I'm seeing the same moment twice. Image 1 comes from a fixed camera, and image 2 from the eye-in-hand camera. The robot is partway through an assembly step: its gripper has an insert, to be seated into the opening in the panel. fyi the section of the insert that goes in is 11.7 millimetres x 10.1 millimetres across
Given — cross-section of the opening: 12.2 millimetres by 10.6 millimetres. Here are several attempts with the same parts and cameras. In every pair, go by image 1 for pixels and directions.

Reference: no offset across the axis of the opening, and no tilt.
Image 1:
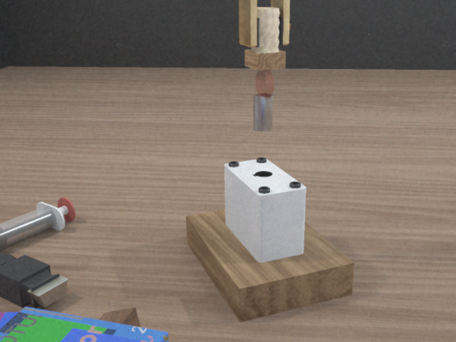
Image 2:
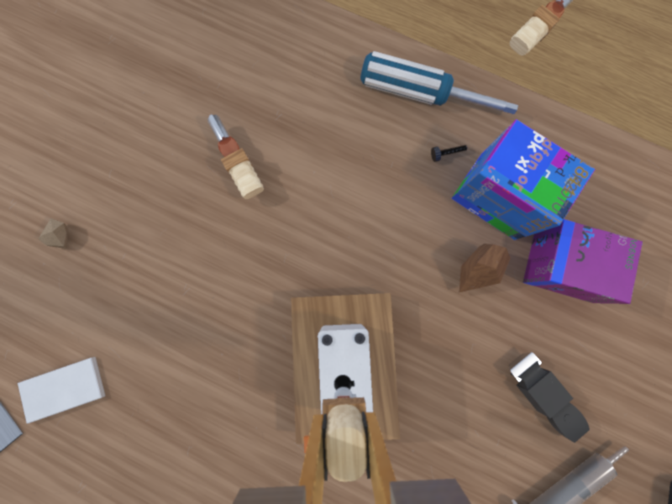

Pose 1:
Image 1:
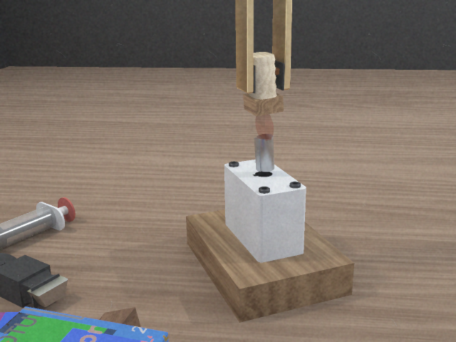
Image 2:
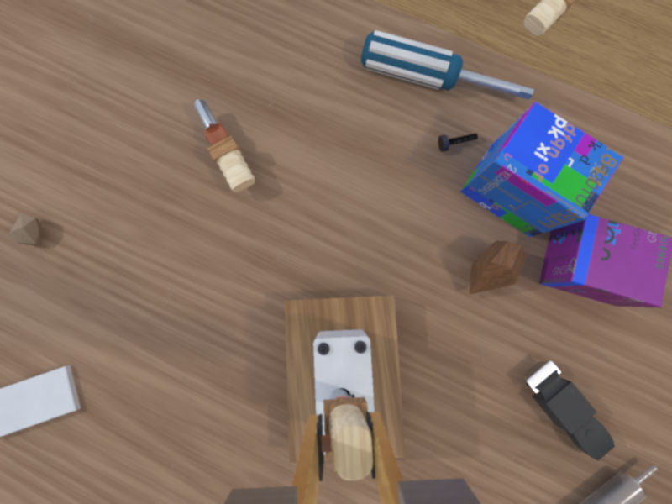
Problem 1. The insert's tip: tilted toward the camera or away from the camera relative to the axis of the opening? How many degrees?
Away, 2°

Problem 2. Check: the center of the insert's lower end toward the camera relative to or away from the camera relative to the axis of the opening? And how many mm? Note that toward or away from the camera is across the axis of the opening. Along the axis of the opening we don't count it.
Toward, 0.4 mm
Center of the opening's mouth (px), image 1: [263, 173]
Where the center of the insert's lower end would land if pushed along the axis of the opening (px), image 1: [266, 174]
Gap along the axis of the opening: 3.6 mm
